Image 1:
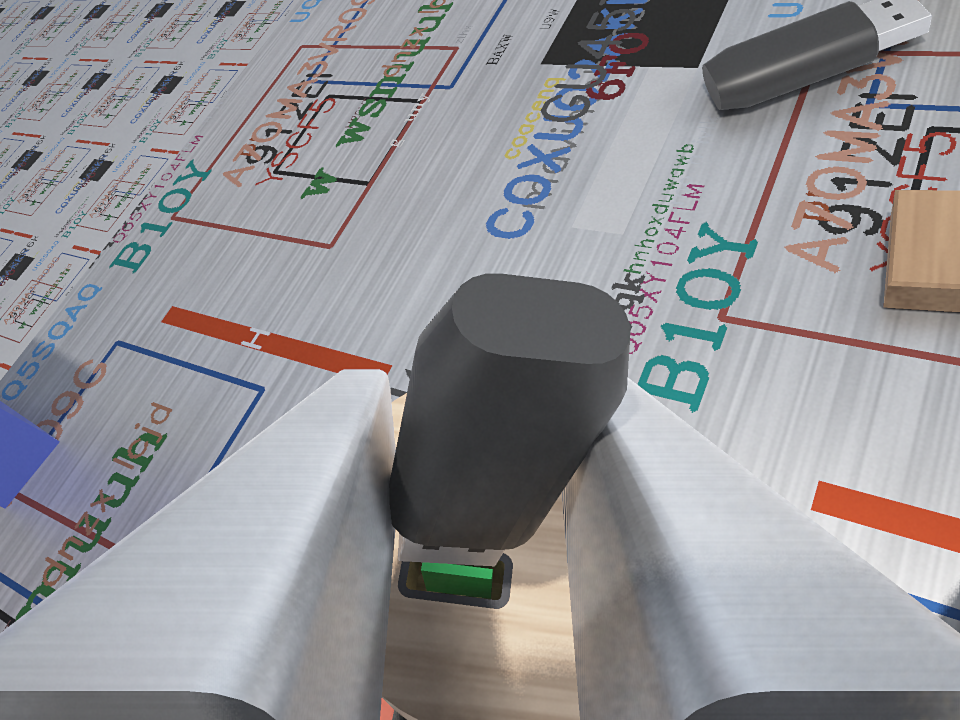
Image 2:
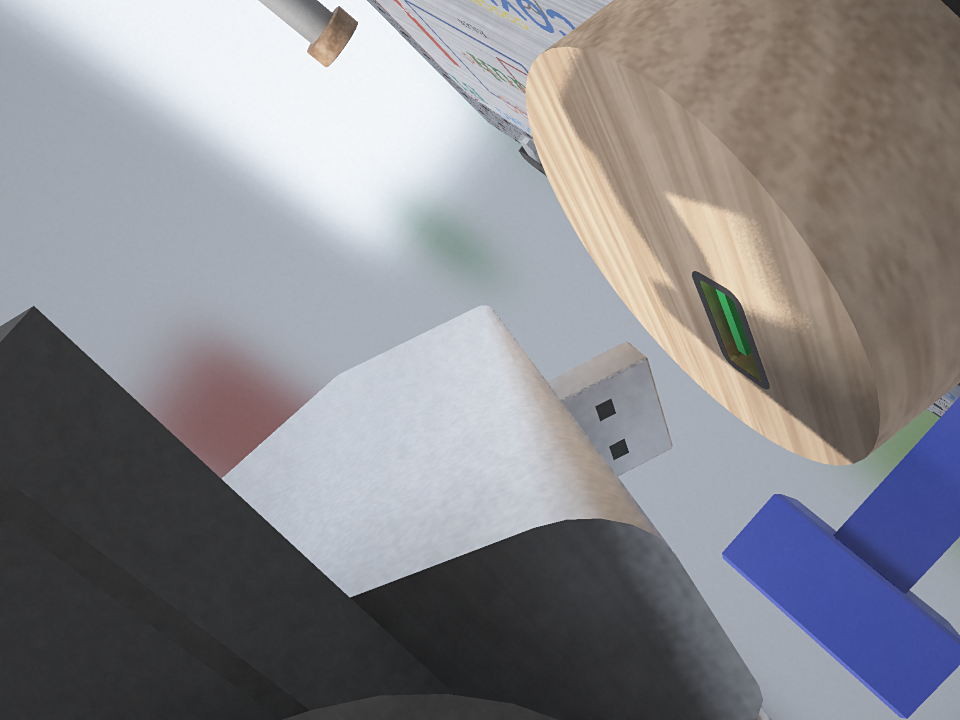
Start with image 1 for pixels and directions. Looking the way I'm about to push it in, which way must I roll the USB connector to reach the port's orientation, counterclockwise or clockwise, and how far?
Clockwise, 7°.

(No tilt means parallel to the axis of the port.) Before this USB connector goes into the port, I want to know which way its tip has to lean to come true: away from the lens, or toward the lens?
Away from the lens

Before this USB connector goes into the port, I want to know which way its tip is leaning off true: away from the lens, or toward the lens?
Toward the lens

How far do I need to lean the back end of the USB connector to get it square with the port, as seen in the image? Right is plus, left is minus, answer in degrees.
-11°

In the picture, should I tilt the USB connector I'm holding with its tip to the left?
No

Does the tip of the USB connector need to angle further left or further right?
Further right

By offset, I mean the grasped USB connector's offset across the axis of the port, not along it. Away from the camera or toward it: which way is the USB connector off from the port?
away
